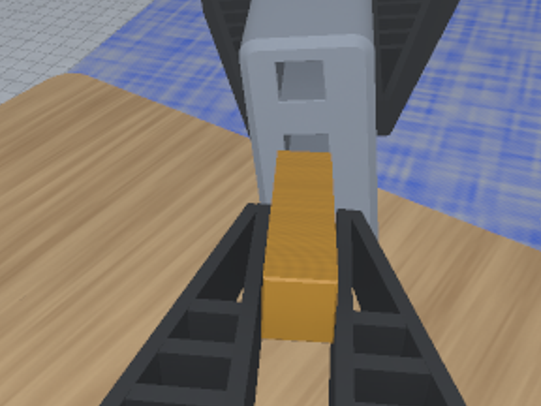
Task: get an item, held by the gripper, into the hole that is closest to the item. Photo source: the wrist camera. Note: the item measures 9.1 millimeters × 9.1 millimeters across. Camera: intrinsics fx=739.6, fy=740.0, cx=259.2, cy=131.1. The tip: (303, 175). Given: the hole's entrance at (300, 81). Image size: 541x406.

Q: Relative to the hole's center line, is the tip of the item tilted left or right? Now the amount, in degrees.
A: 1 degree left

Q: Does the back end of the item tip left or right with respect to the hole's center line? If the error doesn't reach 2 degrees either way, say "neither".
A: neither

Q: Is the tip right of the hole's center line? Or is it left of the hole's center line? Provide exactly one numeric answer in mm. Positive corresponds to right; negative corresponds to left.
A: +2.0

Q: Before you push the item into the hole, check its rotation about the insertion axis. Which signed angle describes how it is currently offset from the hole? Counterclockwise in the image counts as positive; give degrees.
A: -6°

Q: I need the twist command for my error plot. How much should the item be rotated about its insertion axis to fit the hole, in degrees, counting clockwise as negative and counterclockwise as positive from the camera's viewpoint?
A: 6°

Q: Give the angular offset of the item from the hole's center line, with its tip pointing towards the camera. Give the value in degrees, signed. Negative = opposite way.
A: -15

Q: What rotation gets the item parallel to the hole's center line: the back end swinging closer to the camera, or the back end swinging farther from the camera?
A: Farther

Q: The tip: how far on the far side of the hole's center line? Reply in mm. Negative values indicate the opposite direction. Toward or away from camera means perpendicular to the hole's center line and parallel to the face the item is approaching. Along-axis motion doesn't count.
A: -0.1

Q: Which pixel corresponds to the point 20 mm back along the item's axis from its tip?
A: (301, 233)

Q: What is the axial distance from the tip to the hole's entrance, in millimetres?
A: 29.4

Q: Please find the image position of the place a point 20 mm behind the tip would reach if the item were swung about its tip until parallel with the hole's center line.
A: (296, 261)

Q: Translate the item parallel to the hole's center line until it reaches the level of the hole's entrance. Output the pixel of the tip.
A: (310, 82)
